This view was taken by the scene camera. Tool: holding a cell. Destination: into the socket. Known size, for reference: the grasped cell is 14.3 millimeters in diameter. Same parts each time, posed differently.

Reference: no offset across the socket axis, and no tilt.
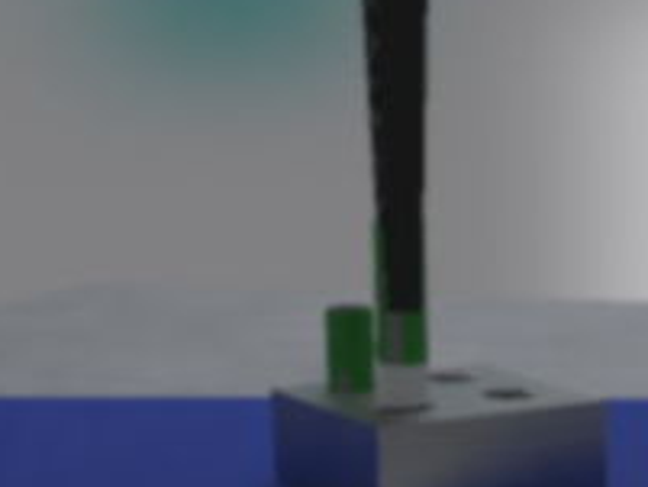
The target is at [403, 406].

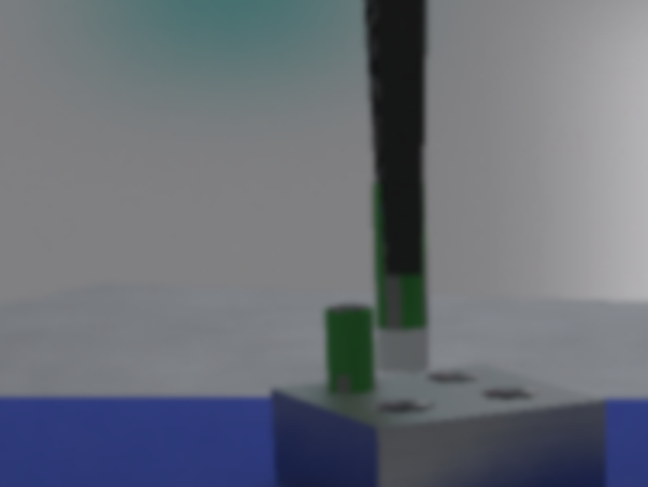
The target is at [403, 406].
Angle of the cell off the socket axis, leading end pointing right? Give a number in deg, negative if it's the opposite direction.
0

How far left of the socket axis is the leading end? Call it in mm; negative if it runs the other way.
-0.2

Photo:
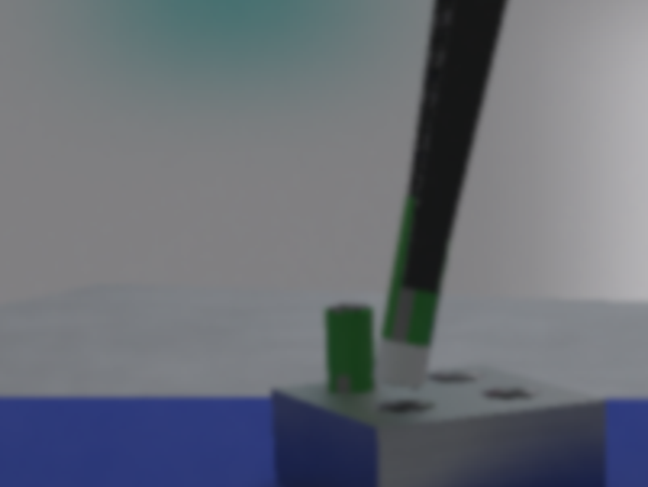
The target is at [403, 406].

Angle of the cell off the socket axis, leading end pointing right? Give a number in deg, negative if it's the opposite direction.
-12

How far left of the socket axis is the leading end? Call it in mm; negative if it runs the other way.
1.3

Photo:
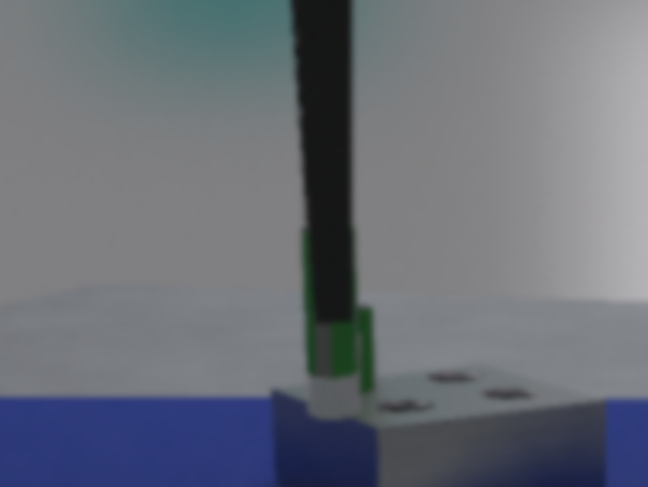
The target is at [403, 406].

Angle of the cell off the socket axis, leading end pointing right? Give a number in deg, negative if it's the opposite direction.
-1

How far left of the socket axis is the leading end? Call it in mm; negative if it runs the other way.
19.0

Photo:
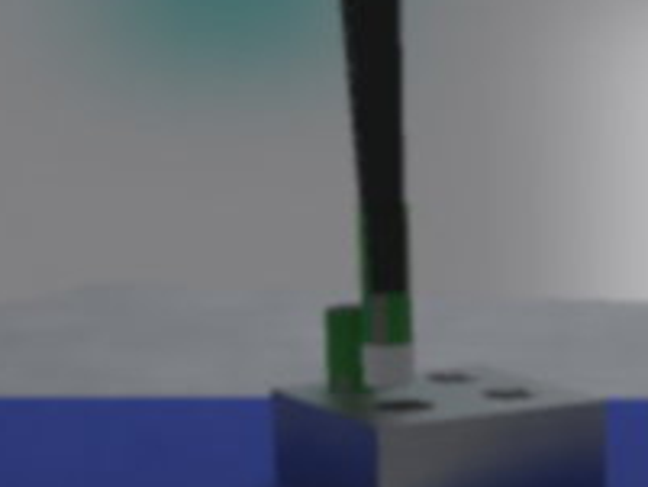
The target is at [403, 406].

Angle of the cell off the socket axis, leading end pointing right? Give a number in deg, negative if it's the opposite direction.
1

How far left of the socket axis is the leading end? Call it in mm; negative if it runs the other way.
3.7

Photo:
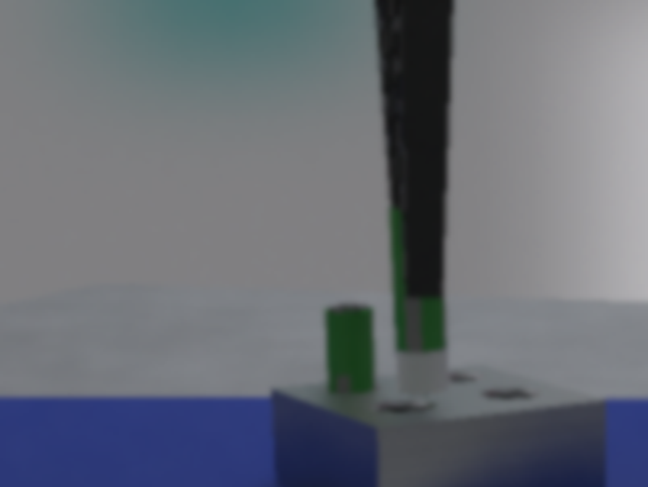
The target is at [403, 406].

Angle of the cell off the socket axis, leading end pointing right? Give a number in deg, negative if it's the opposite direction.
1

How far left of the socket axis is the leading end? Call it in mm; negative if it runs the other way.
-5.5

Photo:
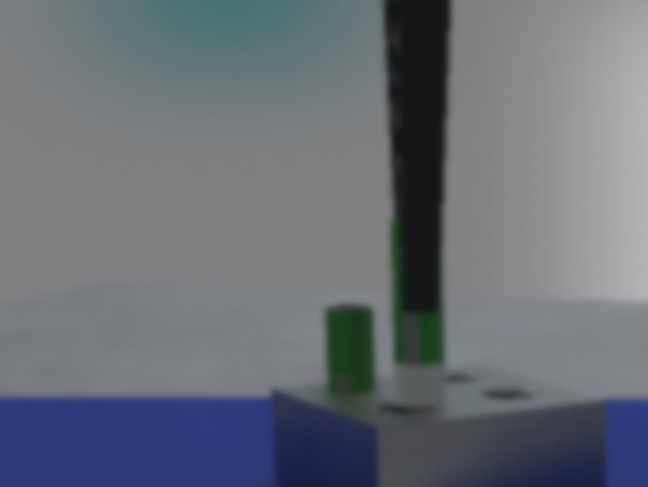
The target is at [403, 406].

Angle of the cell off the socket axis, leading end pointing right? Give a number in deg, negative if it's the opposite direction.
0

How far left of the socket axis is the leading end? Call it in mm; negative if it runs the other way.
-4.6

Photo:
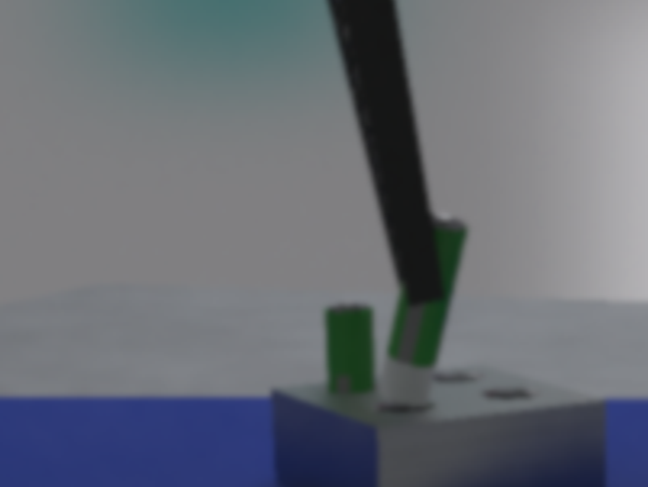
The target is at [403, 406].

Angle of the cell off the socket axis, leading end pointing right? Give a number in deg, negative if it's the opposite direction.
-14

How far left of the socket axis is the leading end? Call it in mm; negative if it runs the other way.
0.2
